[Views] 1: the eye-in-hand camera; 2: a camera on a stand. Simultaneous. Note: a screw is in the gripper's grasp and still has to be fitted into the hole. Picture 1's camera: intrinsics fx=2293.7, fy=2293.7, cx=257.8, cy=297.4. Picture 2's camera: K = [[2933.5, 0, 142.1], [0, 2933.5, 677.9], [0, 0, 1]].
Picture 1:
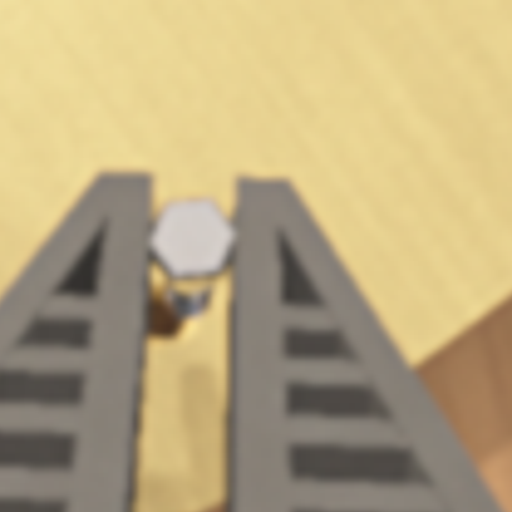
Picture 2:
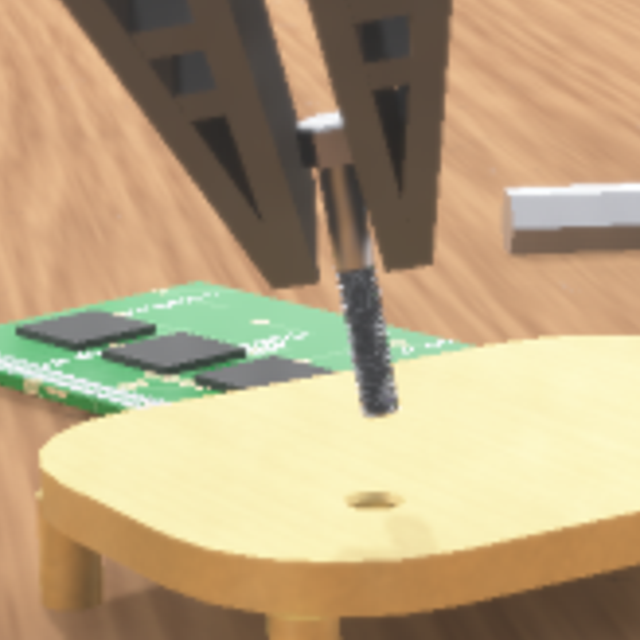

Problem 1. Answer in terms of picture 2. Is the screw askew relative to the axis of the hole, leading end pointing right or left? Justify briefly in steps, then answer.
Leading end at (380, 412)
20 mm back along its center line: (332, 137)
If it were straight, that would be at (381, 132)
The difference has a component of 48.7 px left
At about 14.5 px/mm, that's 48.7 / 14.5 = 3.4 mm
Its back end leans asin(3.4 / 20) = 10° that way, so its leading end points right
Answer: Right
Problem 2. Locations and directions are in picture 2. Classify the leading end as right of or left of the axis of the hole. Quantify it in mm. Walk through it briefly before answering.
Leading end at (380, 412), hole at (373, 500)
Gap along the axis ≈ 6.6 mm
Pushed straight in, it lands at (380, 500)
Its miss has a component of 7.1 px right
Scale that way ≈ 13.87 px/mm
Offset = 7.1 / 13.87 = 0.5 mm
Answer: Right, 0.5 mm
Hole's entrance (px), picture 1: (165, 314)
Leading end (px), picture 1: (189, 298)
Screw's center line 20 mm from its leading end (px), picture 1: (192, 241)
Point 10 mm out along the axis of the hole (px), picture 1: (191, 288)
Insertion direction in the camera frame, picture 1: [-0.20, 0.18, 0.96]
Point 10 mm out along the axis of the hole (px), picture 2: (373, 366)
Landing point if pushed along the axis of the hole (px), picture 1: (172, 315)
